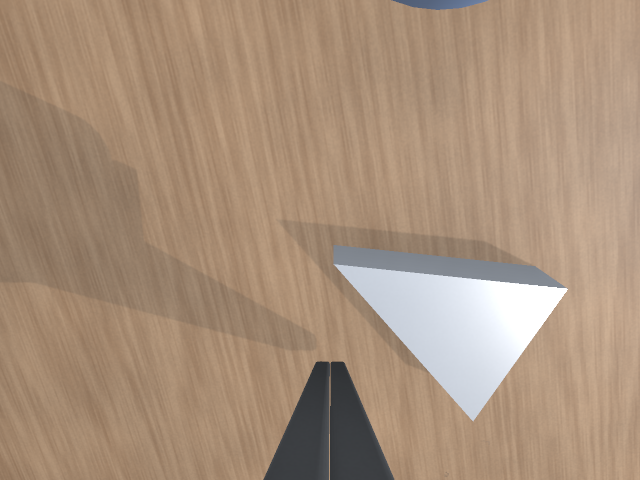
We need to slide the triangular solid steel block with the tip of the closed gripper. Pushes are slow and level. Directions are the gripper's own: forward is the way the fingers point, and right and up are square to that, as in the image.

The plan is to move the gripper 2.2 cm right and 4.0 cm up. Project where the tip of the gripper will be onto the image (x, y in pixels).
(413, 235)

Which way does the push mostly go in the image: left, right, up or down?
up

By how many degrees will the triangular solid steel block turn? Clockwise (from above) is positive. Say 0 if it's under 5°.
44
